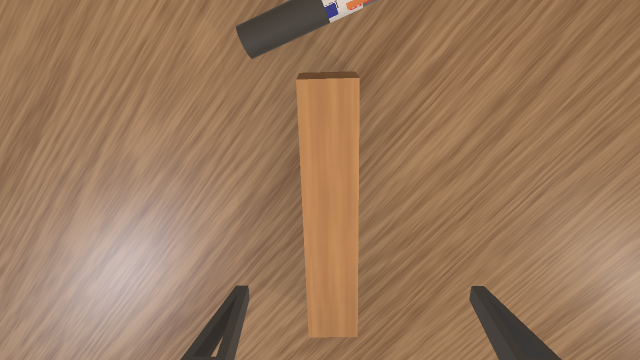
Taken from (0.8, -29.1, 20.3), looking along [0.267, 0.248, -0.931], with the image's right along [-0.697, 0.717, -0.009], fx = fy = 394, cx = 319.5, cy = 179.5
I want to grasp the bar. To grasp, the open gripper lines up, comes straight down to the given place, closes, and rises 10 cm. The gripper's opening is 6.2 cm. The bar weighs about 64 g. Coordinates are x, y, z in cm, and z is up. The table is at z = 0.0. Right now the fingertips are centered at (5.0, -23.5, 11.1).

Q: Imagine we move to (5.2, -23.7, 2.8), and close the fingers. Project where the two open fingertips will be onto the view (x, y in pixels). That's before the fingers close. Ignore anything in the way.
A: (274, 182) and (403, 182)

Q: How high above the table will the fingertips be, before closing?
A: 2.8 cm

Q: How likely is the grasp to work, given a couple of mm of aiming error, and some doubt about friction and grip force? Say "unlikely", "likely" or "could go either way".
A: could go either way

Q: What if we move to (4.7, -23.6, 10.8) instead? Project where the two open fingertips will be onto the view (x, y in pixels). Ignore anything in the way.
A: (256, 278) and (473, 279)

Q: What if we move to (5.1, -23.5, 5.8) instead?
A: (270, 211) and (422, 211)
